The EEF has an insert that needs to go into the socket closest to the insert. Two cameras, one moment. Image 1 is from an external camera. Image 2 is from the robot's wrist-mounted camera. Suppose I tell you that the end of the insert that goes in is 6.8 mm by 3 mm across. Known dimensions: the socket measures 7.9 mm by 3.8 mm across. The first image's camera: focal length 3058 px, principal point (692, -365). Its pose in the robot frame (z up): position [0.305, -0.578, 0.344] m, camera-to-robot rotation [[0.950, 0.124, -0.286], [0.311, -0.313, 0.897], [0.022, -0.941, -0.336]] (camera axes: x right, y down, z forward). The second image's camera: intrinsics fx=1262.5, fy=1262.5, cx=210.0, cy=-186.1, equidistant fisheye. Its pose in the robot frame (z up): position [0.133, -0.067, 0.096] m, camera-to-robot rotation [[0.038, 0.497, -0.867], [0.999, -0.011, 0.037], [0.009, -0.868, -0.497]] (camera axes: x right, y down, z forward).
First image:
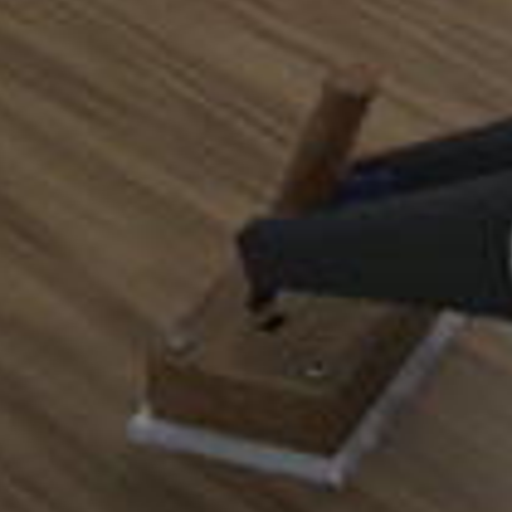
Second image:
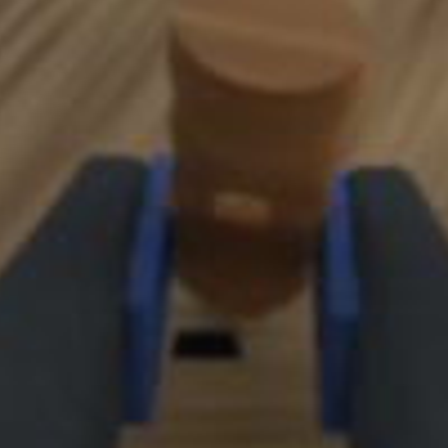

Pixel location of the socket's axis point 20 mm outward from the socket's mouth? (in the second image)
(207, 226)

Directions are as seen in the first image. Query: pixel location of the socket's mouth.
(274, 322)

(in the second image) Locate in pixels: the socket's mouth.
(206, 345)

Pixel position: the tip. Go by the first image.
(258, 305)

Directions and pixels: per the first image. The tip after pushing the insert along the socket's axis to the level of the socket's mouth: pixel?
(258, 309)

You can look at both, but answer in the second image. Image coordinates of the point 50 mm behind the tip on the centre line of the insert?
(259, 116)

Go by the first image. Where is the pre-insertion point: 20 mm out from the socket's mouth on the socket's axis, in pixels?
(272, 241)

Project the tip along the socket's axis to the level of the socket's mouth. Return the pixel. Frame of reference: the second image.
(235, 305)

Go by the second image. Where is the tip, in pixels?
(235, 300)

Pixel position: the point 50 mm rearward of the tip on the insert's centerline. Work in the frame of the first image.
(332, 130)

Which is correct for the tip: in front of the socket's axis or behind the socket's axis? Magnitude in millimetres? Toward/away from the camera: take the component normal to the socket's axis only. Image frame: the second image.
Behind, 5.7 mm

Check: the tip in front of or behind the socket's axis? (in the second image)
Behind

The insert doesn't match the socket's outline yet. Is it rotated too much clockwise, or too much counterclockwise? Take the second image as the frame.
It's rotated too much clockwise.

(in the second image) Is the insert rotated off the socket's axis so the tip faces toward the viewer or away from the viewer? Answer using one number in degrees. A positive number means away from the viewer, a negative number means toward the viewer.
22

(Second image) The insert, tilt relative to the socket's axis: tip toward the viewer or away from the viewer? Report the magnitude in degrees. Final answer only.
Away, 22°

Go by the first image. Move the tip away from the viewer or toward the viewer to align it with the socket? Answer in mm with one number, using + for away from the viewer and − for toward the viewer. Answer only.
-5.5

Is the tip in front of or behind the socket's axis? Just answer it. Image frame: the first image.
Behind

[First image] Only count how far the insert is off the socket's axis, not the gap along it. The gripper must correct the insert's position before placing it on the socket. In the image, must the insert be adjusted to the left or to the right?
To the right
